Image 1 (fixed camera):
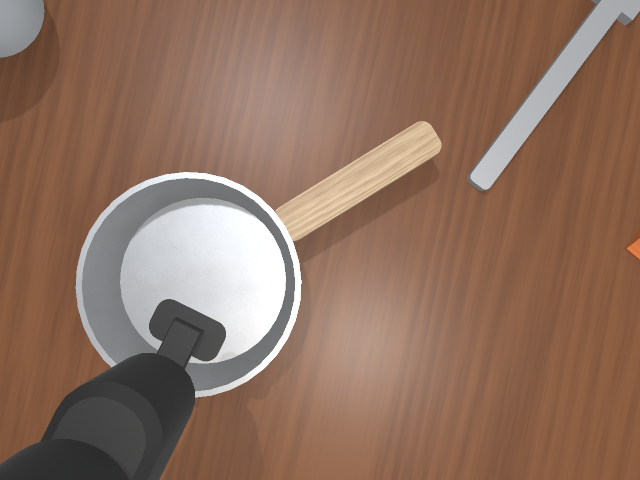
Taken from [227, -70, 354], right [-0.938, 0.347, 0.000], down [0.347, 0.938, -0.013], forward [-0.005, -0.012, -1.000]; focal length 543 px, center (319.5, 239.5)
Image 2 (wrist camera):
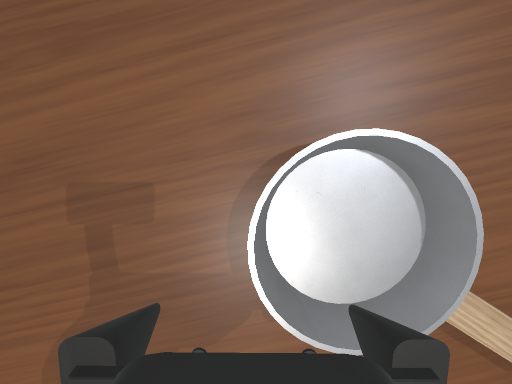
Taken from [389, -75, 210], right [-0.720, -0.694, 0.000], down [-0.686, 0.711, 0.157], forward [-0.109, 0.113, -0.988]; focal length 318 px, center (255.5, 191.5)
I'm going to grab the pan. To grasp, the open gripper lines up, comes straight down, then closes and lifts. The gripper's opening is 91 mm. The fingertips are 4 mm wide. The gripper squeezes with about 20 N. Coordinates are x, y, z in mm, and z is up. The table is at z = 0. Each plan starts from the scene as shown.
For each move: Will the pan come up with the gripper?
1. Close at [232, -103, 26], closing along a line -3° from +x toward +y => No.
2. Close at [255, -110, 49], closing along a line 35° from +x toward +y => No.
